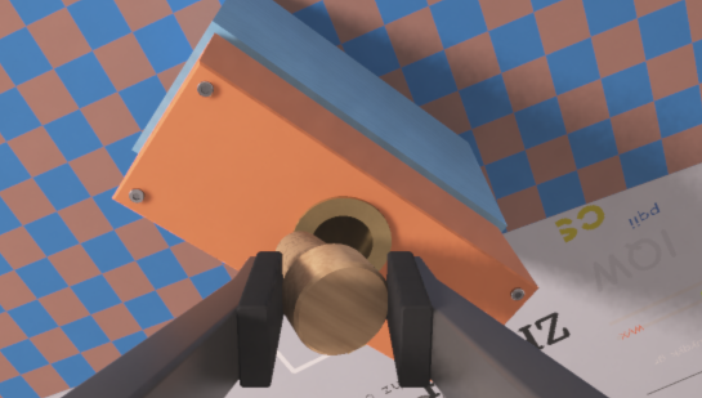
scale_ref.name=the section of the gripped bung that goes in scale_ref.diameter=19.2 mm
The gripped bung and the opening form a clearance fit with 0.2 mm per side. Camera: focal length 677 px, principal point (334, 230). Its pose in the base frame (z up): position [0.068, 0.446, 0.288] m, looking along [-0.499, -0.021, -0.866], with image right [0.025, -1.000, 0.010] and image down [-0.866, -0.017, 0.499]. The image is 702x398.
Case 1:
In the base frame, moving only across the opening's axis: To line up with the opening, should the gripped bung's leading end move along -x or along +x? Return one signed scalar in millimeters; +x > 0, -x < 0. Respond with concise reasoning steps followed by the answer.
Move right ≈ 13.8 mm, along [0.11, -0.99, -0.07]
Move farther from the camera ≈ 1.2 mm, along [-0.99, -0.11, 0.08]
x: 13.8 × 0.11 + 1.2 × -0.99 = 0.3 mm
=> 0.3

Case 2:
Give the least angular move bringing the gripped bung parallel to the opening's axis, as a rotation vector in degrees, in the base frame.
[-17, -3, 1]

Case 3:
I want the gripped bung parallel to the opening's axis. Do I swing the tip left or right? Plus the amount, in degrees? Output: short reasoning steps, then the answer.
Tip at (297, 253)
30 mm back along its center line: (333, 297)
If it were straight, that would be at (300, 305)
The difference has a component of 33.6 px right
At about 3.78 px/mm, that's 33.6 / 3.78 = 8.9 mm
Its tail end leans asin(8.9 / 30) = 17° that way, so its tip points left
=> Right, 17°

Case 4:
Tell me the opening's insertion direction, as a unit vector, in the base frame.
[-0.08, 0.06, -0.99]

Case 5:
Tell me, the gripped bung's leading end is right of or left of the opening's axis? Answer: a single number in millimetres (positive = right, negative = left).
-13.8

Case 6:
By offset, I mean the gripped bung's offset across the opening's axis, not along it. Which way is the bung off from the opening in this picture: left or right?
left

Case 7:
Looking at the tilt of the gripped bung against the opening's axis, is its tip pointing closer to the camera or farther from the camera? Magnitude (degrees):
Farther, 1°

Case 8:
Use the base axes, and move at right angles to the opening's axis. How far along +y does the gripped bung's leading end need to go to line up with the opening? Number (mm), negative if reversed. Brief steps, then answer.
Move right ≈ 13.8 mm, along [0.11, -0.99, -0.07]
Move farther from the camera ≈ 1.2 mm, along [-0.99, -0.11, 0.08]
y: 13.8 × -0.99 + 1.2 × -0.11 = -13.8 mm
=> -13.8

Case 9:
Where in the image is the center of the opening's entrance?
(342, 244)

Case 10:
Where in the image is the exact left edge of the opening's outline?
(311, 247)

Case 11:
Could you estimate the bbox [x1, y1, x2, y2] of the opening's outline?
[310, 215, 373, 271]

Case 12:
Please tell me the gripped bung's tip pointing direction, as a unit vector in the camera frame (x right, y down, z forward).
[-0.36, -0.36, 0.86]

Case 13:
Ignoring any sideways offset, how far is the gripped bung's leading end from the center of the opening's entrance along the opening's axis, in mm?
5.2 mm

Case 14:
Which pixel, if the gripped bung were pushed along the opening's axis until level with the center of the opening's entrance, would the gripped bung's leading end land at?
(297, 245)
